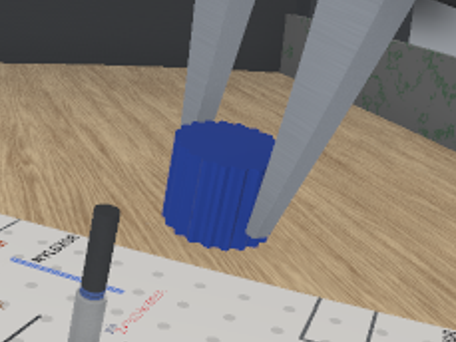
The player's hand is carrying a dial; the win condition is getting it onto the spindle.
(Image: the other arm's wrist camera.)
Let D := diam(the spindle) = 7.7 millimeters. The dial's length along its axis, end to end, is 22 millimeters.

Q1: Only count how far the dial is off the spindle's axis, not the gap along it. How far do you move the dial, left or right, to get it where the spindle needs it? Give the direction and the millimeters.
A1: 29.3 mm left
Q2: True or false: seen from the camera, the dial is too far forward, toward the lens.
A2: True
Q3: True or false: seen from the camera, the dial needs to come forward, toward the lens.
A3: False
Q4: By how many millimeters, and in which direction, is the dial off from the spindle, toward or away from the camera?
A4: 12.6 mm toward the camera
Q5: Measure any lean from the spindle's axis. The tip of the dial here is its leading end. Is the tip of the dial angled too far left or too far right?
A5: Too far right
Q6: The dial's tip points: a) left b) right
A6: b
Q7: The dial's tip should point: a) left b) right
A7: a
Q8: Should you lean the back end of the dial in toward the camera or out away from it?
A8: away
